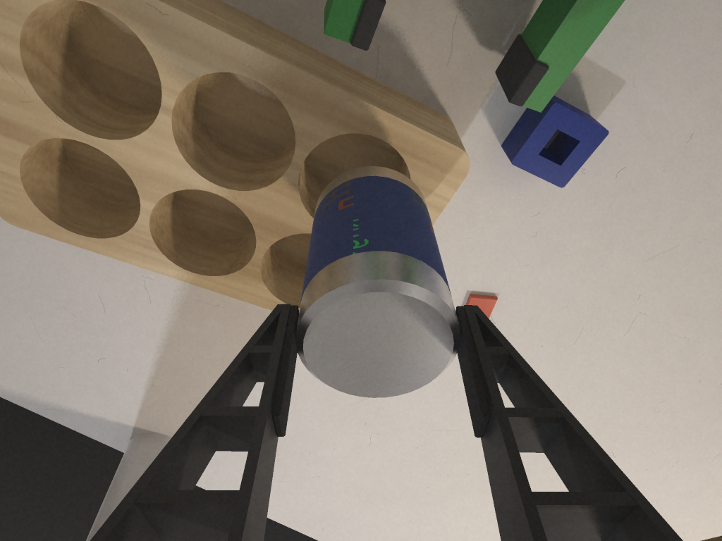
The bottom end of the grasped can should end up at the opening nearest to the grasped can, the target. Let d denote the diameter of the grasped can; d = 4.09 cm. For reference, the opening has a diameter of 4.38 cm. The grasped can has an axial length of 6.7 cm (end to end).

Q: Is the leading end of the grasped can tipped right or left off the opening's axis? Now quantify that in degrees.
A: 0°
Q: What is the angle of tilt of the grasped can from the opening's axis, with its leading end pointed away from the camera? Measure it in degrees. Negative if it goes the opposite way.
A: 2
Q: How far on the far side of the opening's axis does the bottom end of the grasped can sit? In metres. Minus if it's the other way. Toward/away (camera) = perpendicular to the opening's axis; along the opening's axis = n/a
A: 0.0035
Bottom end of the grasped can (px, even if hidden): [371, 216]
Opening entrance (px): [354, 188]
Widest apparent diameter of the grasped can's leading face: 100 px
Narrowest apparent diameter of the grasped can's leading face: 88 px
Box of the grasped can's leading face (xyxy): [320, 169, 421, 257]
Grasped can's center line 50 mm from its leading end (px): [375, 306]
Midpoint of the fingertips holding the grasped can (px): [376, 316]
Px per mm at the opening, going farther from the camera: 2.3
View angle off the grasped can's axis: 29°
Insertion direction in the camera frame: [0.00, -0.62, 0.78]
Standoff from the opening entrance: 0.0154 m
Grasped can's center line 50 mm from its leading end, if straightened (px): [374, 311]
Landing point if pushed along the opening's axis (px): [370, 195]
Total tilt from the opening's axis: 2°
